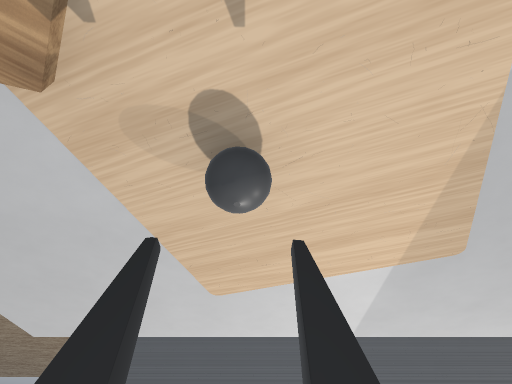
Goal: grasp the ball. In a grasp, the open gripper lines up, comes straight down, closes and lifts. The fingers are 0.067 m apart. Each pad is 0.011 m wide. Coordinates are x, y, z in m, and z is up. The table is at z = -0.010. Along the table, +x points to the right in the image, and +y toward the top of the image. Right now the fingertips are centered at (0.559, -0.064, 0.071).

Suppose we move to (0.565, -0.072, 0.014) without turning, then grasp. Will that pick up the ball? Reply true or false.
true

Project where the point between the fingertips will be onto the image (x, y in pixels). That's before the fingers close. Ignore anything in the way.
(242, 180)

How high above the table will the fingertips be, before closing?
0.024 m
